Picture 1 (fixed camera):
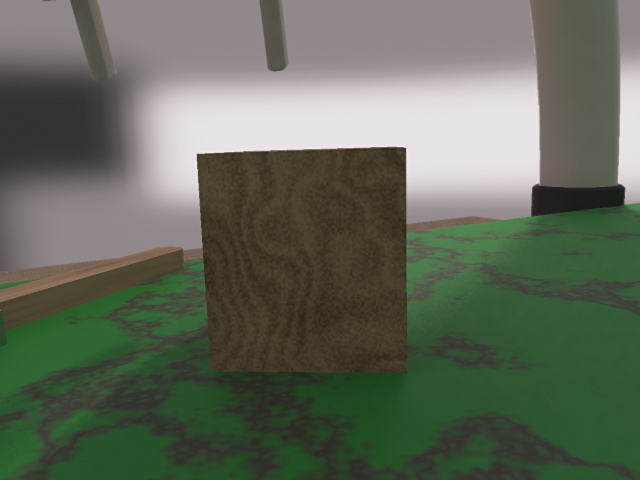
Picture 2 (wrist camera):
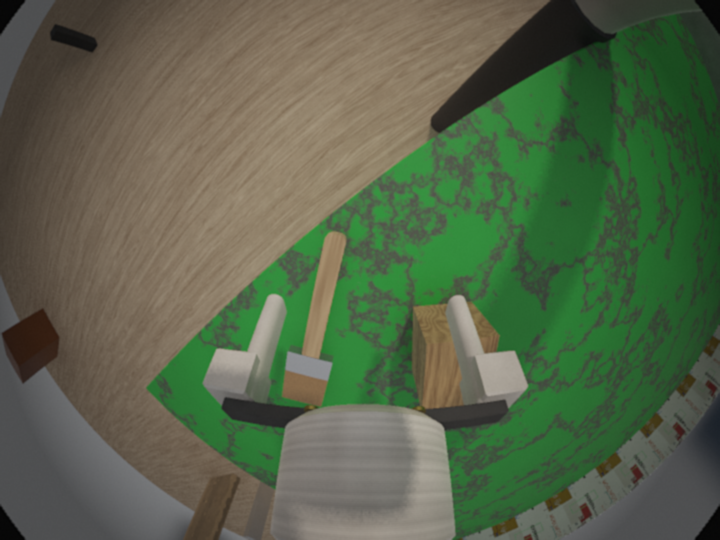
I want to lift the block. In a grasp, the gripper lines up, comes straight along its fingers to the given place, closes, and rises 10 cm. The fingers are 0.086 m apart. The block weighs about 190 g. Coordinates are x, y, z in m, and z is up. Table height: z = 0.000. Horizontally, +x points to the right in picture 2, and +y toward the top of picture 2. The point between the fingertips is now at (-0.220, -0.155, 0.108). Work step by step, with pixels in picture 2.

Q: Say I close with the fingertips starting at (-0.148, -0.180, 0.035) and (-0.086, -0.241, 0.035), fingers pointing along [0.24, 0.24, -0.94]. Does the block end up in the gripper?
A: Open fingertips: (453, 296) and (500, 351)
Their height above the table: 0.035 m
Way in: clear.
The fingers overlap it by 0.037 m from their tips.
They meet a corner or a slope.
That's too steep for friction to hold.
Answer: No.
